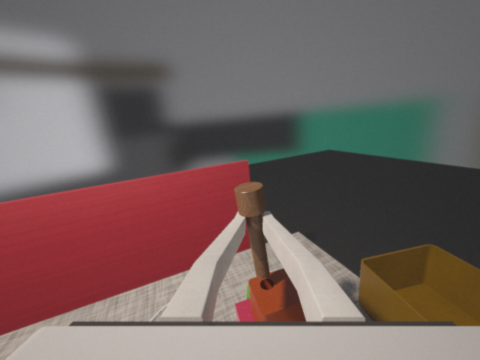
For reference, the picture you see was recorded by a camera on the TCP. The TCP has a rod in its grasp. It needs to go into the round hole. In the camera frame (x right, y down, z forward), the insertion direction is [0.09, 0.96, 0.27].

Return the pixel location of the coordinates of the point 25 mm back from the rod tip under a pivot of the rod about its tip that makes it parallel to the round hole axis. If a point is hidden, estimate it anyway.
(261, 252)
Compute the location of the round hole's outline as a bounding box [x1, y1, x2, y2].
[260, 278, 274, 290]
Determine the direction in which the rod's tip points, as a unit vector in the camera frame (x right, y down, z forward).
[0.15, 0.95, 0.28]
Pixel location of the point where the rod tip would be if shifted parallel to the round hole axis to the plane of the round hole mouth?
(263, 285)
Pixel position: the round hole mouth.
(267, 284)
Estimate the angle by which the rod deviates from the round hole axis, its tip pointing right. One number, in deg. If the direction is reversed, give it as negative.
4
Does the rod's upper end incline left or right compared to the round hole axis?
left
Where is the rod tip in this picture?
(263, 274)
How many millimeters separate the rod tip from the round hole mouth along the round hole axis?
13 mm
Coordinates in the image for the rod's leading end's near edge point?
(263, 278)
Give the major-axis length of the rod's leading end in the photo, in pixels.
11
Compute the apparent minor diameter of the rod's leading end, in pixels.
8
